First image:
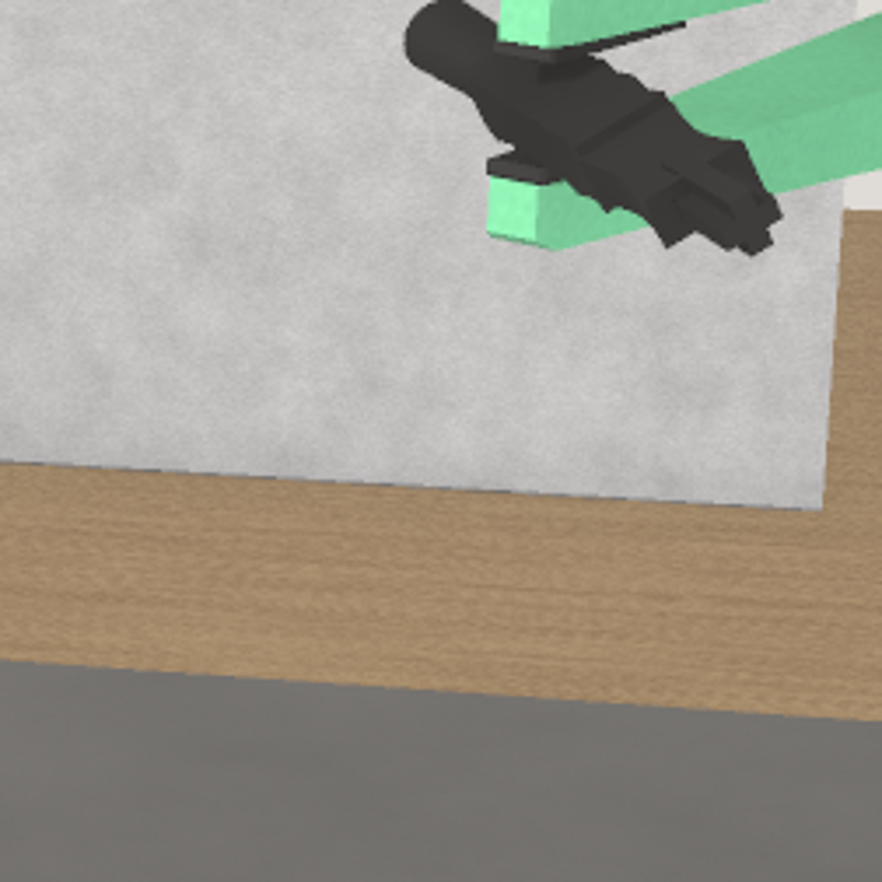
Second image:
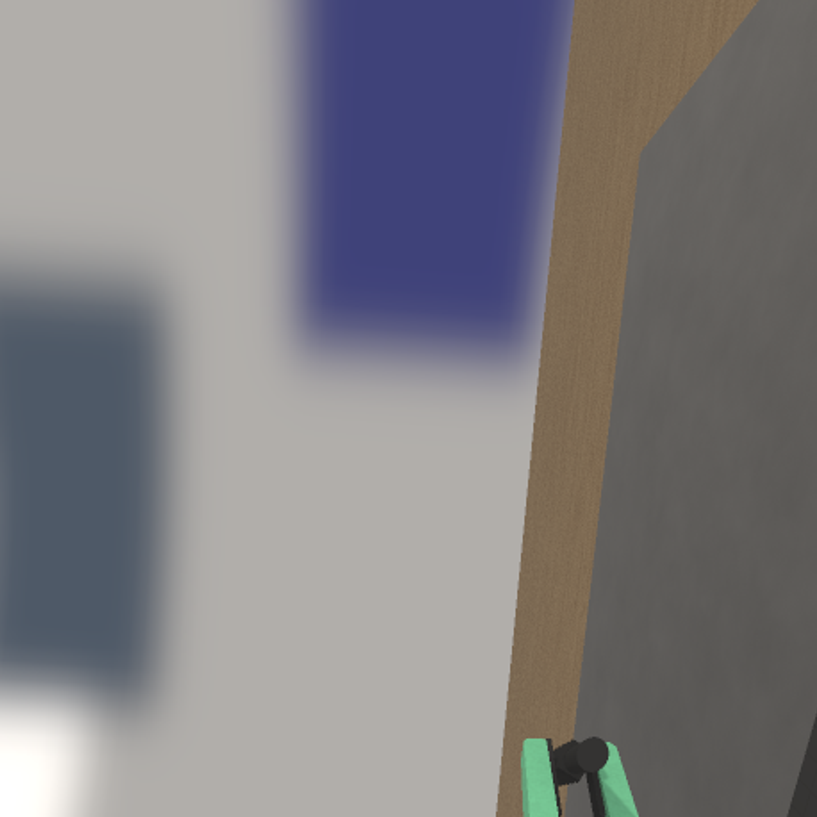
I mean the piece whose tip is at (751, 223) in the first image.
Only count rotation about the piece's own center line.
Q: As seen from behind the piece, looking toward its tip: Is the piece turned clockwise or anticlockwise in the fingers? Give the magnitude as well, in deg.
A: Clockwise, 30°
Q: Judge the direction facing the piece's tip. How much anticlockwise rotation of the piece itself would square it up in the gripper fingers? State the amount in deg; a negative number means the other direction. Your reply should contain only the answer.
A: -30
